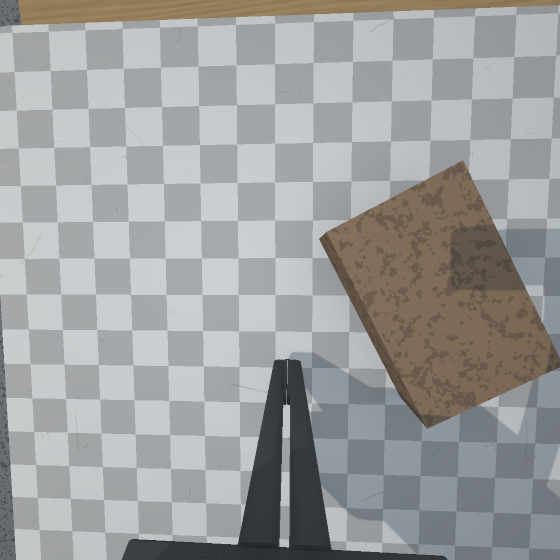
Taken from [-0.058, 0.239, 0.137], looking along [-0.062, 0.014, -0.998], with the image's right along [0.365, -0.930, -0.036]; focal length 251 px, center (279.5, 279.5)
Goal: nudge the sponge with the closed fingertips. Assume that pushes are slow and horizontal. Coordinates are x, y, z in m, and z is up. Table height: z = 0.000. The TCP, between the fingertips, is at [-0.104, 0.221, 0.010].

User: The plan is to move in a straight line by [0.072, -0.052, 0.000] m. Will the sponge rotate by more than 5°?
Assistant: Yes

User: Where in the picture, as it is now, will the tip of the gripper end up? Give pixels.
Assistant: [438, 271]
